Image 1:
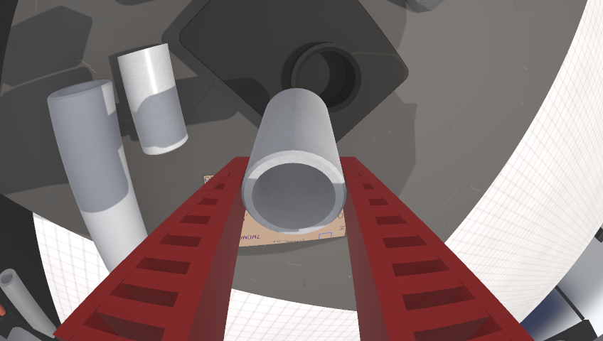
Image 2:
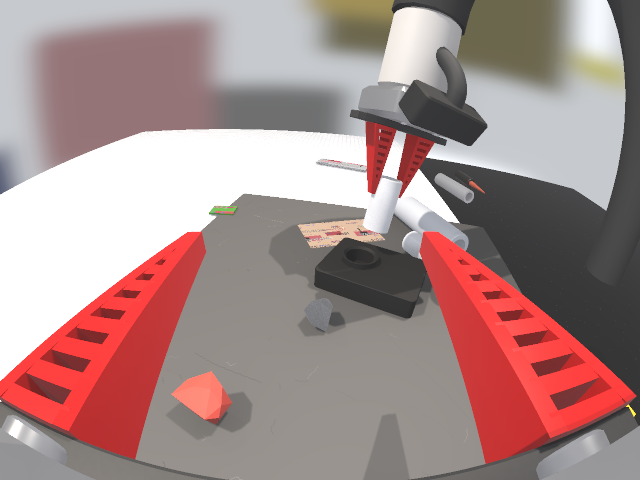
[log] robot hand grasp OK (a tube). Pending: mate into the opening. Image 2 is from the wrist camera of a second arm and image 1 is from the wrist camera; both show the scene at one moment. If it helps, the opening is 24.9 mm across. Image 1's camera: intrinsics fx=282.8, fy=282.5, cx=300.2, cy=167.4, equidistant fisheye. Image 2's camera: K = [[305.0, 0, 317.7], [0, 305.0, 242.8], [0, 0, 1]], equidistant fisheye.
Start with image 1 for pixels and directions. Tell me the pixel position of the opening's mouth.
(329, 80)
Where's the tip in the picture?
(296, 119)
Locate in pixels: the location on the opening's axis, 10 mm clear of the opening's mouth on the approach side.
(336, 85)
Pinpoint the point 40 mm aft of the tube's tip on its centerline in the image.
(294, 184)
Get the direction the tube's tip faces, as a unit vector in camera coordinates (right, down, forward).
[0.00, -0.53, 0.85]
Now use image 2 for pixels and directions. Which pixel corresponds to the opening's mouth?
(360, 254)
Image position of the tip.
(375, 228)
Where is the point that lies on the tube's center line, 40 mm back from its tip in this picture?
(388, 184)
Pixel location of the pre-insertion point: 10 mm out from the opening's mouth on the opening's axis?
(361, 244)
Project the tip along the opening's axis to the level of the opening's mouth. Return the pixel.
(372, 246)
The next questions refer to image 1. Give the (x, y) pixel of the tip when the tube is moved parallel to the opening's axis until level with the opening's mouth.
(288, 105)
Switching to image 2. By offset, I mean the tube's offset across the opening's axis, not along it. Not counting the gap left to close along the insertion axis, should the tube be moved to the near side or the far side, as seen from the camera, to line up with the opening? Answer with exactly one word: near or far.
near
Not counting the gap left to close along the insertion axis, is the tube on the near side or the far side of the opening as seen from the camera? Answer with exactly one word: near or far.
far
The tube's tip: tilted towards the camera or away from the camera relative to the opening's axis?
Towards
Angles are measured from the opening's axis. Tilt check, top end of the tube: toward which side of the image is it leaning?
Right
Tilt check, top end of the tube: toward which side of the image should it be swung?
Left
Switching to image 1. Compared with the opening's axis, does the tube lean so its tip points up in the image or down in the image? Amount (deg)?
Up, 3 degrees
